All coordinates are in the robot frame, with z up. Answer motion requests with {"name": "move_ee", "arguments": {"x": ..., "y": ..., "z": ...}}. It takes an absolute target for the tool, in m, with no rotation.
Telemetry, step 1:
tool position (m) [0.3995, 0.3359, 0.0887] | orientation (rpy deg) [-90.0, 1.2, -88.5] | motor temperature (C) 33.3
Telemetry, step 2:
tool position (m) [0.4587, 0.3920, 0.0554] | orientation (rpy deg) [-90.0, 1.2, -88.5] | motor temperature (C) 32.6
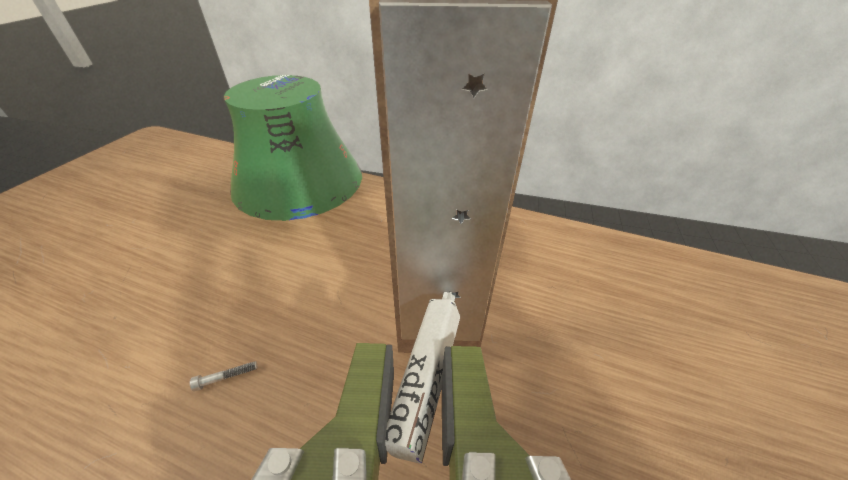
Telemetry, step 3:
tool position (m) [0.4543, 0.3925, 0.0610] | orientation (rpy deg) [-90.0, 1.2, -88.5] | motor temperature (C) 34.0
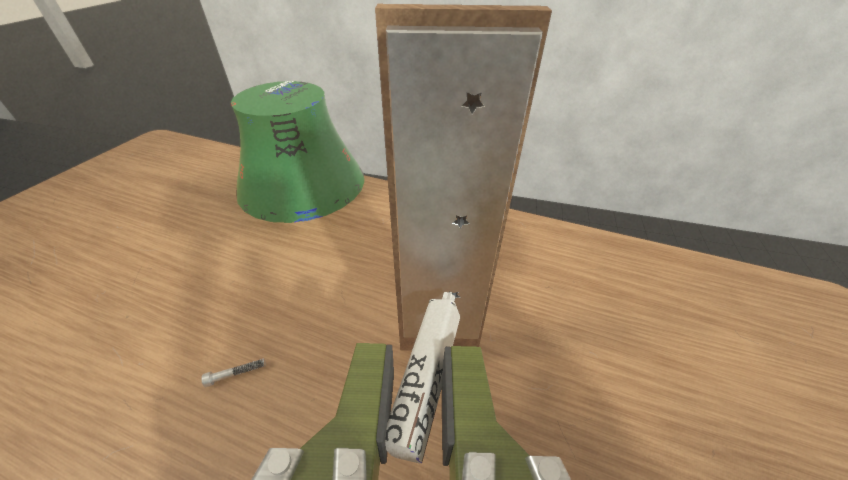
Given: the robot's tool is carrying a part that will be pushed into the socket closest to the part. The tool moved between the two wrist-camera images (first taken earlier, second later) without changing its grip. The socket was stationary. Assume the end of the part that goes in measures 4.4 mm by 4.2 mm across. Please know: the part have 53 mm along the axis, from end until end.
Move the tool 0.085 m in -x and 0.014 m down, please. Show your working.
Now at [0.4543, 0.3925, 0.0610]
Move by [-0.0850, 0.0000, -0.0140]
x: 0.4543 - 0.0850 = 0.3693
y: 0.3925 + 0.0000 = 0.3925
z: 0.0610 - 0.0140 = 0.0470
=> {"name": "move_ee", "arguments": {"x": 0.3693, "y": 0.3925, "z": 0.0470}}
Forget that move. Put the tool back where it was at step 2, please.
{"name": "move_ee", "arguments": {"x": 0.4587, "y": 0.3920, "z": 0.0554}}
